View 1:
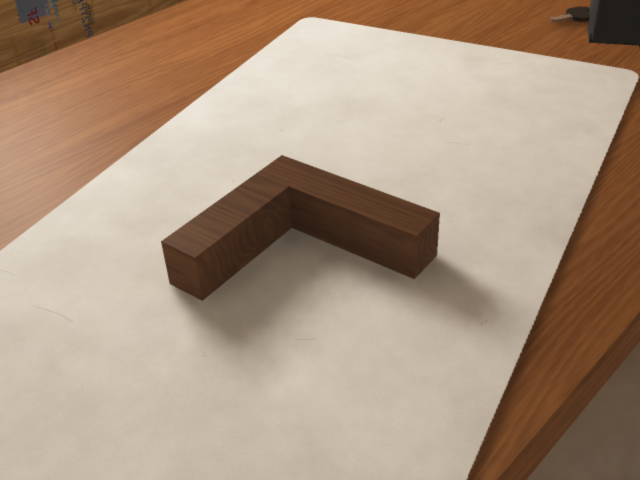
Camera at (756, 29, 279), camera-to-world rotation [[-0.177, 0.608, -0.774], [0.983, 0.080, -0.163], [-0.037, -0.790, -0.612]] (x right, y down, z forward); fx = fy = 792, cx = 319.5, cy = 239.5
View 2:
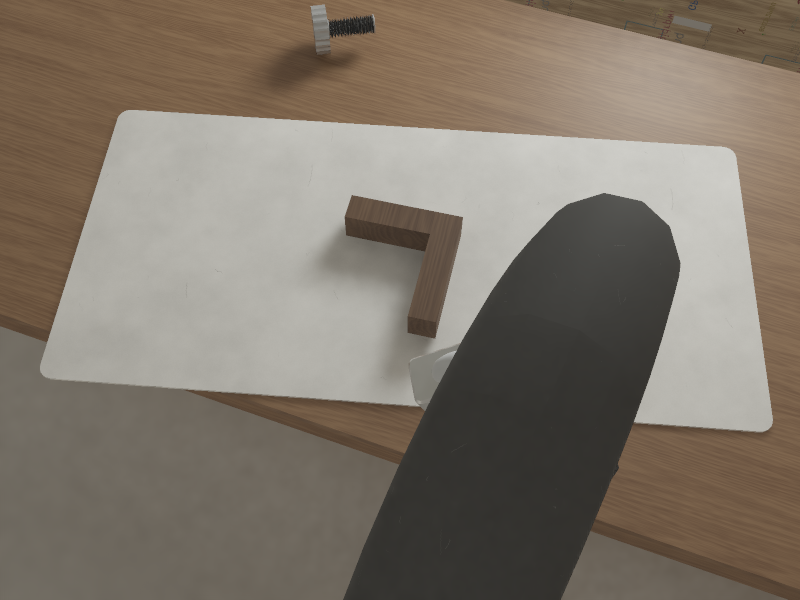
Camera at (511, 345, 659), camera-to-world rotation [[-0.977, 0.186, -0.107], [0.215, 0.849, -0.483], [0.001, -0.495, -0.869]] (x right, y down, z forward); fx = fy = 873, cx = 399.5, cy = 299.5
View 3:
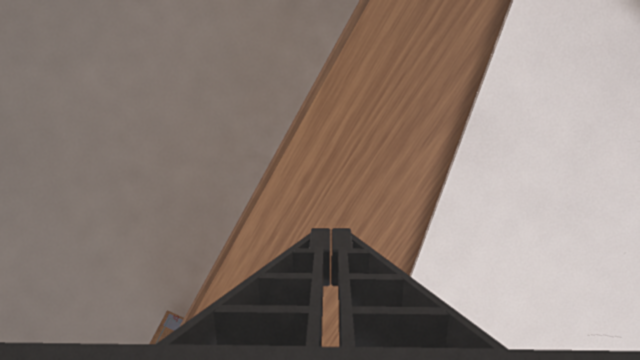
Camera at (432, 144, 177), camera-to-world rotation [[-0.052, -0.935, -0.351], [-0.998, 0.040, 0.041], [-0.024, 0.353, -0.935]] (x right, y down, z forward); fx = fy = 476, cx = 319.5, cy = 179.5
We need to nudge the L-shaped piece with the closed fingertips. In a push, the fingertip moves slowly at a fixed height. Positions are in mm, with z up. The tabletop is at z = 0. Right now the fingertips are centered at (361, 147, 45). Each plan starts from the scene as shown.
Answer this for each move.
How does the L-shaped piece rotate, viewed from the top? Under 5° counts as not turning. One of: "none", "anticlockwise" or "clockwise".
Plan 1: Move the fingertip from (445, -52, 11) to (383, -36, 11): anticlockwise
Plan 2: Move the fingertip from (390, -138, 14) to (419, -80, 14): anticlockwise
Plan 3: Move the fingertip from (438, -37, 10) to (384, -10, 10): anticlockwise
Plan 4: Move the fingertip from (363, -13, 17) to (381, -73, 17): anticlockwise
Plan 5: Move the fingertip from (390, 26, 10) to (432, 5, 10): clockwise
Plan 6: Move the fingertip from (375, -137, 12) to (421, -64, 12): anticlockwise
